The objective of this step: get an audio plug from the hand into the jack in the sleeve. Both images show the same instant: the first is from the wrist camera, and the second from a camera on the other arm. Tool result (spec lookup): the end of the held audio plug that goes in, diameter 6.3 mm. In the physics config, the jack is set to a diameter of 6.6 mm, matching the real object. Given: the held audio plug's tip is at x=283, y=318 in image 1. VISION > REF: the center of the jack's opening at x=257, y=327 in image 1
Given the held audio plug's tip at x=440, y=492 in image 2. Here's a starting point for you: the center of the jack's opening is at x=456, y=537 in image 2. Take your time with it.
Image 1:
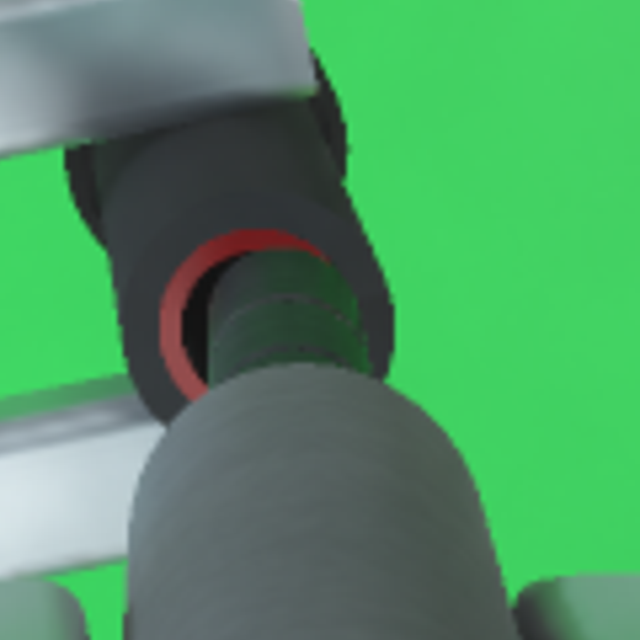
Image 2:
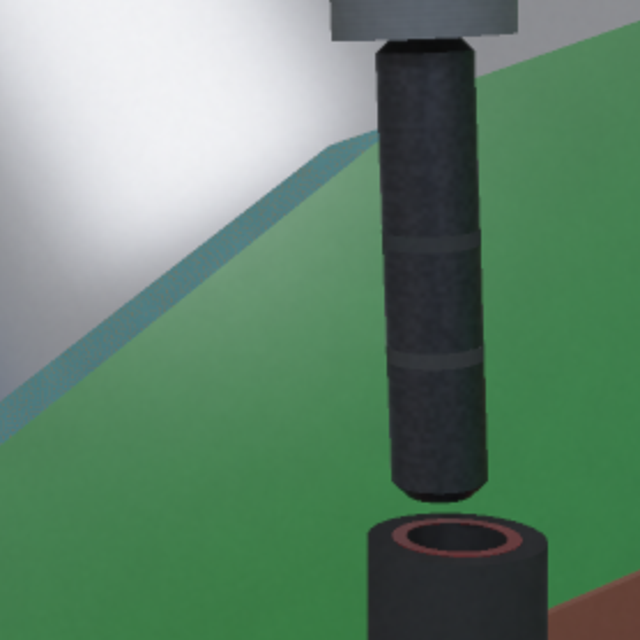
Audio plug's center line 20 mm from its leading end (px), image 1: x=298, y=457
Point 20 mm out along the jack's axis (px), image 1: x=304, y=484
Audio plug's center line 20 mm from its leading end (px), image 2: x=429, y=191
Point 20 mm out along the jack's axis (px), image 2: x=458, y=232
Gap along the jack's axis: 2.7 mm
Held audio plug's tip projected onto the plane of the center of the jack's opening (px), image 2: x=439, y=532
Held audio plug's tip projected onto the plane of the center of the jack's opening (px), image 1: x=277, y=300
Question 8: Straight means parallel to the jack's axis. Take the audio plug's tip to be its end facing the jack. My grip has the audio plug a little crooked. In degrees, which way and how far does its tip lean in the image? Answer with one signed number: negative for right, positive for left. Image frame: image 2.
-2°
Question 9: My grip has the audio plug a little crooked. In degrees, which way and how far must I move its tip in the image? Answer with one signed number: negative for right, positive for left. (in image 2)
2°
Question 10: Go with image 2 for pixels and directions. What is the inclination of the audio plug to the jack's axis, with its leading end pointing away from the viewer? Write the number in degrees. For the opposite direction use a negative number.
4
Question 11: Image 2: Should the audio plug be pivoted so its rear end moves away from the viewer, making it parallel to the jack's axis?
Yes
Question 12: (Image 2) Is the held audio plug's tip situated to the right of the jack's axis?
No
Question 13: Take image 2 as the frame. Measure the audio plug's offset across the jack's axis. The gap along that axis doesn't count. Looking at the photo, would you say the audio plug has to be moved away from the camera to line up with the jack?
No
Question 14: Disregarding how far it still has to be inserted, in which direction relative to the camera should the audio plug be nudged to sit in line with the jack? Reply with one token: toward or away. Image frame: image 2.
toward
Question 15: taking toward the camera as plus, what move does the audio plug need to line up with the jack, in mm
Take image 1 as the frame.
-0.9 mm
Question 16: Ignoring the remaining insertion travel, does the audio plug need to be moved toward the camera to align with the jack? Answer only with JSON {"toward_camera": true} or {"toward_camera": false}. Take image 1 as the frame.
{"toward_camera": false}
